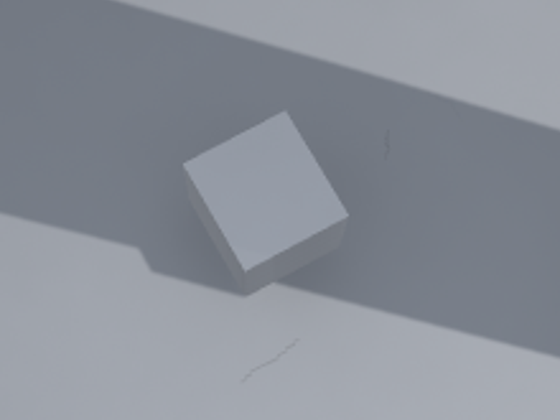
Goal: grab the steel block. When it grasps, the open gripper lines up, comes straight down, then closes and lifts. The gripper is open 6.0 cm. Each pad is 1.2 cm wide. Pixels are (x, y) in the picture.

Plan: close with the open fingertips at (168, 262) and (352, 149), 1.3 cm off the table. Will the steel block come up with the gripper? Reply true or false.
true
